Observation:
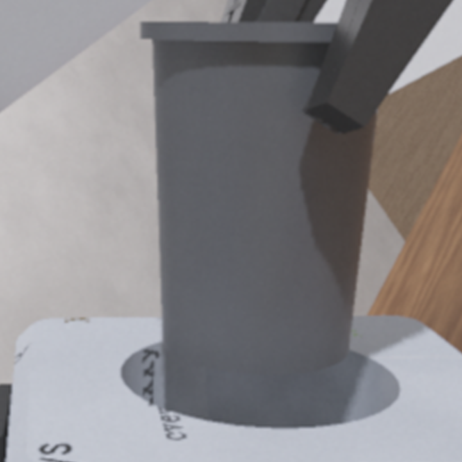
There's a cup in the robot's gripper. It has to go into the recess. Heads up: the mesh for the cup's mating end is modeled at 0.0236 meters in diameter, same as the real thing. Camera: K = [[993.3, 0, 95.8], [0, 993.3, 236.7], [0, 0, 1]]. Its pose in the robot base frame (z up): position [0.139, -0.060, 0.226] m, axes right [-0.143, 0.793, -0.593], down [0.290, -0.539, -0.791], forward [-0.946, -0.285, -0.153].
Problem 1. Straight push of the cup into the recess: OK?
Yes. It's lined up and straight, so guide it straight in.
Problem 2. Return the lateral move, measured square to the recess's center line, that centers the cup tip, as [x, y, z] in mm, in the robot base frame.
[3.0, 0.6, -0.1]
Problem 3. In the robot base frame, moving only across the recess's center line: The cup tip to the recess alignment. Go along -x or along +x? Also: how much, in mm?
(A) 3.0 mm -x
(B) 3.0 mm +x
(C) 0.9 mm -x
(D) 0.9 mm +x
B
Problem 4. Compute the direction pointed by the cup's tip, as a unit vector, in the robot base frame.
[0.09, -0.59, -0.80]
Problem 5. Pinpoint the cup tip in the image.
(254, 343)
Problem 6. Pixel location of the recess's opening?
(257, 374)
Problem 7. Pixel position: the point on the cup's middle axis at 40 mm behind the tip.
(267, 24)
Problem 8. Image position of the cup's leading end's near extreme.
(252, 374)
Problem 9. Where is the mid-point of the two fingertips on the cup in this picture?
(255, 145)
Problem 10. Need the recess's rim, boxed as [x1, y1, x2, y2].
[120, 332, 400, 428]
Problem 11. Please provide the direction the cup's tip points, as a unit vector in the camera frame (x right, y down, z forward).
[-0.01, 0.98, 0.21]
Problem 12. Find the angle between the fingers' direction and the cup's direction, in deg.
35°
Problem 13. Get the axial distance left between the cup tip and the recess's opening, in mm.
3.1 mm
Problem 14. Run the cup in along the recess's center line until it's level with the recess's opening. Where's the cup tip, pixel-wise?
(253, 366)
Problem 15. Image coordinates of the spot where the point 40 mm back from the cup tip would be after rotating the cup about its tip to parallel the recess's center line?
(267, 24)
